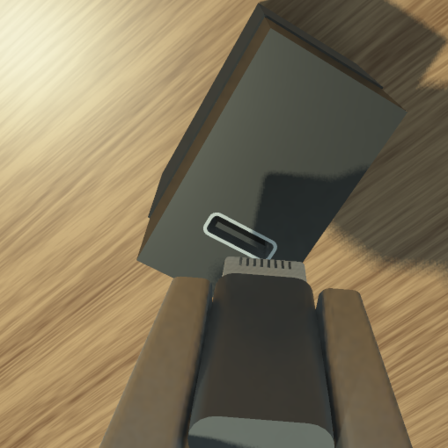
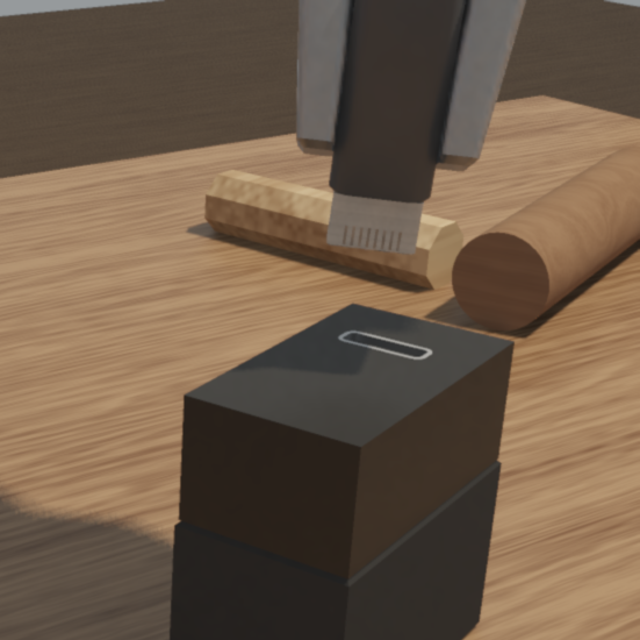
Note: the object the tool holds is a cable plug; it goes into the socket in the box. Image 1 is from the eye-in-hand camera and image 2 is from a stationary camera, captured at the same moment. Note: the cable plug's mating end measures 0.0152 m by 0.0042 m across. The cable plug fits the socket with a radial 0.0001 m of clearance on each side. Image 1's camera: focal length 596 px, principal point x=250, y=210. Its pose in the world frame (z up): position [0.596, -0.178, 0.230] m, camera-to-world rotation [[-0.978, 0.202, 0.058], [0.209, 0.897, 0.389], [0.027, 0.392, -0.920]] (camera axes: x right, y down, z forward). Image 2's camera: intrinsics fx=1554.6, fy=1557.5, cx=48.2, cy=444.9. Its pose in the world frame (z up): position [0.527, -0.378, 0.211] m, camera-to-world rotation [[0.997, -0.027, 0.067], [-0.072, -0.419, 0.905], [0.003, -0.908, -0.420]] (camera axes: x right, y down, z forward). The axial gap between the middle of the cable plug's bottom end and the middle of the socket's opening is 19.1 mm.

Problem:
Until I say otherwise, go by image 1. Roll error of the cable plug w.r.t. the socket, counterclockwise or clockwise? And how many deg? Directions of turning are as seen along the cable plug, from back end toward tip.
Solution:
Counterclockwise, 26°
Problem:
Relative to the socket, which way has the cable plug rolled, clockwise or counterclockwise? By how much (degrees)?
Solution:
Counterclockwise, 26°
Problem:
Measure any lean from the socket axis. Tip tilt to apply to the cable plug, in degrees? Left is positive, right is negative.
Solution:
+3°
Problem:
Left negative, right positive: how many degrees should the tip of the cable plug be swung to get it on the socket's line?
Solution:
-3°
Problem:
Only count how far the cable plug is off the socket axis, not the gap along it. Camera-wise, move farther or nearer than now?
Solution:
Farther
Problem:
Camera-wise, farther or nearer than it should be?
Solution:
Nearer
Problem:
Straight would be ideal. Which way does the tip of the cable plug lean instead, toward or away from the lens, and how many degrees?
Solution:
Away from the lens, 4°
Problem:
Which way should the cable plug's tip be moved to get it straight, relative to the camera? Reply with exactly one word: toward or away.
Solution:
toward
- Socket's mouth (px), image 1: x=240, y=237
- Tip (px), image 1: x=264, y=268
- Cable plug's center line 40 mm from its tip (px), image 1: x=261, y=400
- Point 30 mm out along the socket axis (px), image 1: x=242, y=311
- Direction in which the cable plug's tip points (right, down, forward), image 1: [0.03, -0.33, 0.94]
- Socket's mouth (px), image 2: x=384, y=345
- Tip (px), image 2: x=370, y=246
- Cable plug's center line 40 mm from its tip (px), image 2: x=407, y=13
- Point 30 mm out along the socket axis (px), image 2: x=401, y=181
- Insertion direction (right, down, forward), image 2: [0.00, 0.91, 0.42]
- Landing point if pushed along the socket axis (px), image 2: x=360, y=348
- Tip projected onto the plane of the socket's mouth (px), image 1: x=260, y=227
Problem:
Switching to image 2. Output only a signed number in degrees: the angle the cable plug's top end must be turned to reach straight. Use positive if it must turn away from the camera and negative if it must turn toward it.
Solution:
3
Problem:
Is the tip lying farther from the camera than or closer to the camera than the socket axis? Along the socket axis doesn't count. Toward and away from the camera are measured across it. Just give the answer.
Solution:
Closer
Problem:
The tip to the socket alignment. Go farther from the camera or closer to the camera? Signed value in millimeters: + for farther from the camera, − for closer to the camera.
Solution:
2.9
